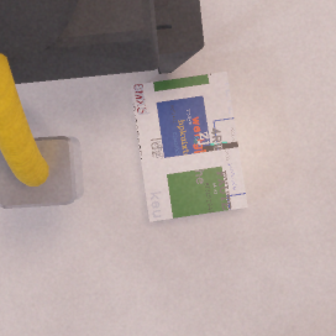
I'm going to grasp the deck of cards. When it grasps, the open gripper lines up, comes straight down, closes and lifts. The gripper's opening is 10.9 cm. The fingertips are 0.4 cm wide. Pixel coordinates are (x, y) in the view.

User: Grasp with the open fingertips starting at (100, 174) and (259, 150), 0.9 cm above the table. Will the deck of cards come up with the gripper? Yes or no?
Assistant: Yes
